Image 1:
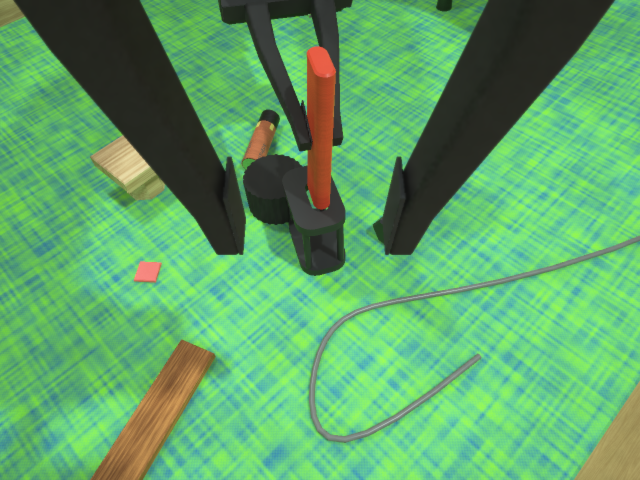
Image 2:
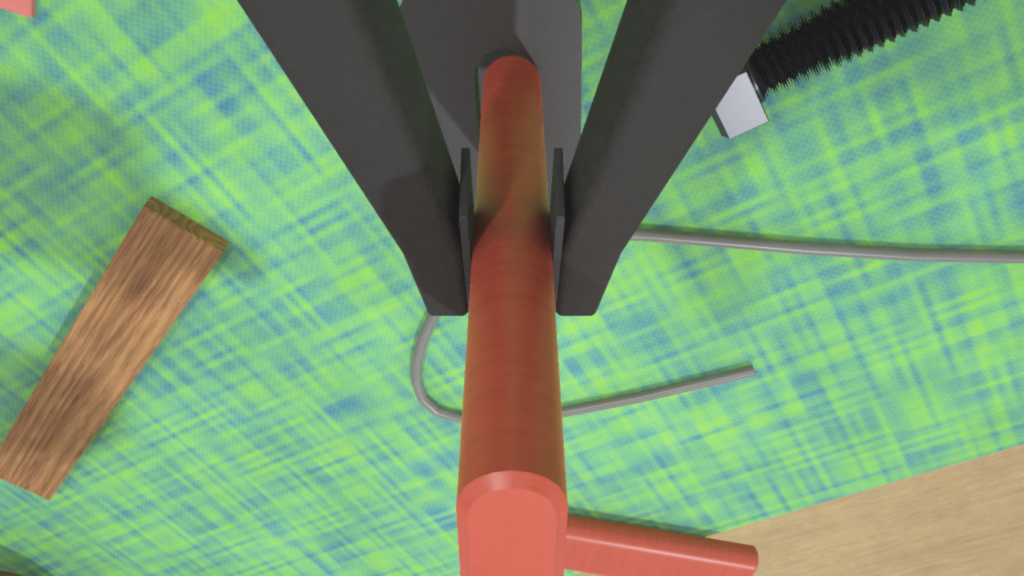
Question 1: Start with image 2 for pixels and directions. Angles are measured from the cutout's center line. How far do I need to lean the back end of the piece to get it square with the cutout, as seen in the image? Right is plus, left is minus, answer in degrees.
-3°

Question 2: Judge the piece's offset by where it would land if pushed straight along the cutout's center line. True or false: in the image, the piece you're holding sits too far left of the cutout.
False

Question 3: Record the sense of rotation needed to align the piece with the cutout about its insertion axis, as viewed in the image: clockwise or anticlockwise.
anticlockwise

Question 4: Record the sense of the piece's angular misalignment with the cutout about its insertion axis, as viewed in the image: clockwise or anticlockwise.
clockwise
